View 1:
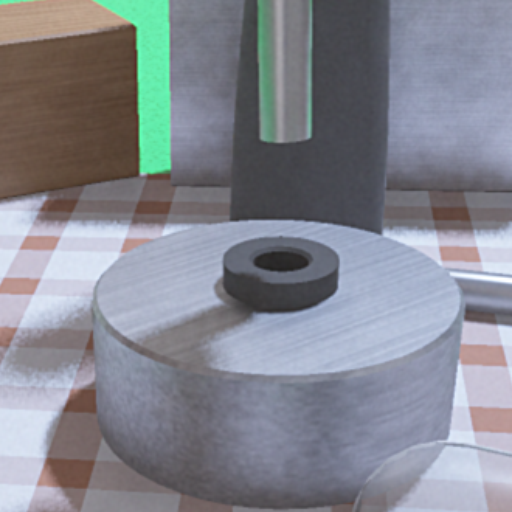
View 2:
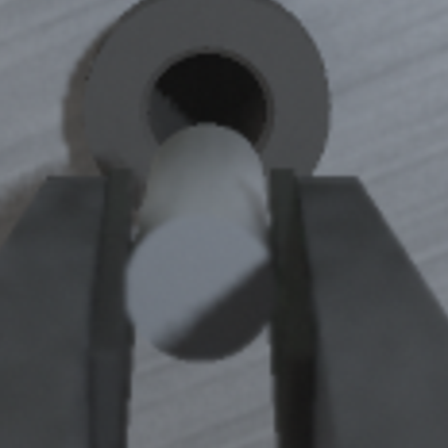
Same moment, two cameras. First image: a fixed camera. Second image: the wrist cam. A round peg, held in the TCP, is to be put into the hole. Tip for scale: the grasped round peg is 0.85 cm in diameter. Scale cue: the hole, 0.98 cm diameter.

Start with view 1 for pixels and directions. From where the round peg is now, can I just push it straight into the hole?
No. Tilt the round peg's back end 2° right and 7° closer to the camera, pivoting on its tip. Then push it straight in.
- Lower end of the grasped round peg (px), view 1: (285, 137)
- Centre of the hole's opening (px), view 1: (280, 258)
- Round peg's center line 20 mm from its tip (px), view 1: (284, 12)
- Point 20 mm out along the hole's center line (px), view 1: (285, 148)
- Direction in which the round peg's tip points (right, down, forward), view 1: [0.07, 0.92, 0.40]
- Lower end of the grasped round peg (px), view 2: (206, 181)
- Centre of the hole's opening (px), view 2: (207, 113)
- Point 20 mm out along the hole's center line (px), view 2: (206, 174)
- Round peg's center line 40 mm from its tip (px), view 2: (201, 270)
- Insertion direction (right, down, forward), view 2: [0.03, -0.33, 0.94]
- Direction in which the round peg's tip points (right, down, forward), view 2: [0.03, -0.21, 0.98]
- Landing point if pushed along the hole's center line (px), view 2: (206, 113)
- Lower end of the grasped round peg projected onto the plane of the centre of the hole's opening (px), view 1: (280, 258)
